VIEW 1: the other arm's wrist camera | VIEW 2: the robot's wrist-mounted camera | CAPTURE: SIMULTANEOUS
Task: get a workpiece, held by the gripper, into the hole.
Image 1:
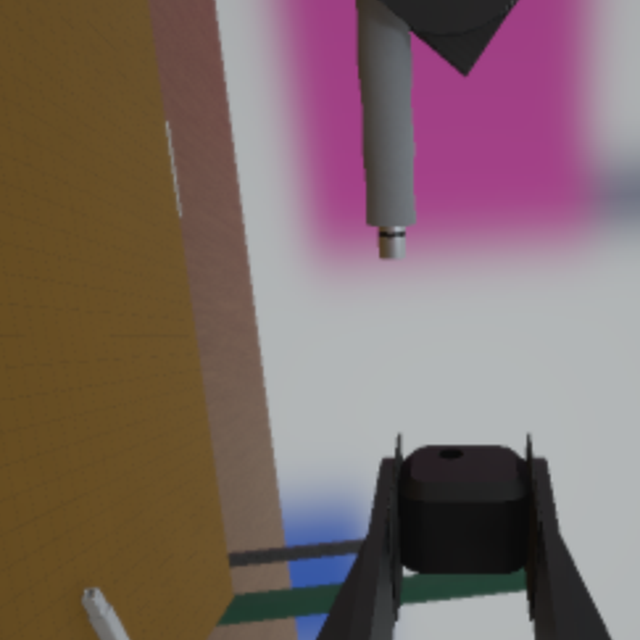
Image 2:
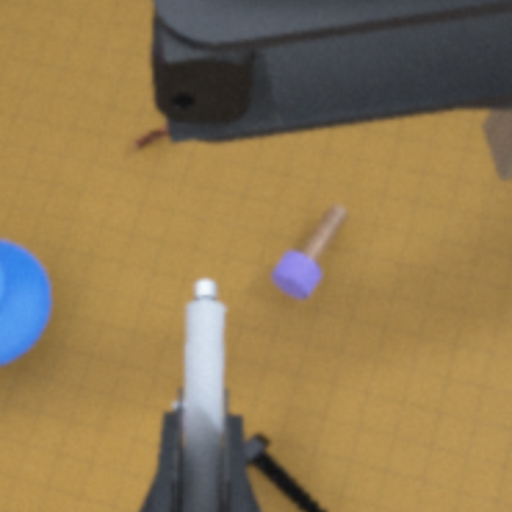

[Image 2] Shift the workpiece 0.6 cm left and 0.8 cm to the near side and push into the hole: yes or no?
Yes. It's already straight, so go ahead.
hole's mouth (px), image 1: [450, 453]
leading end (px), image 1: [392, 257]
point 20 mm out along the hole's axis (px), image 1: [449, 347]
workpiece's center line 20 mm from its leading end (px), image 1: [386, 114]
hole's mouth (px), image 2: [183, 101]
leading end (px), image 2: [206, 284]
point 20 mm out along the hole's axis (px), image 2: [180, 189]
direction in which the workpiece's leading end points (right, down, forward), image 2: [0.02, -0.96, 0.28]
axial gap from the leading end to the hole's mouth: 3.6 cm
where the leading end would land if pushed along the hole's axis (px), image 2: [210, 129]
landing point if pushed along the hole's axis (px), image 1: [401, 467]
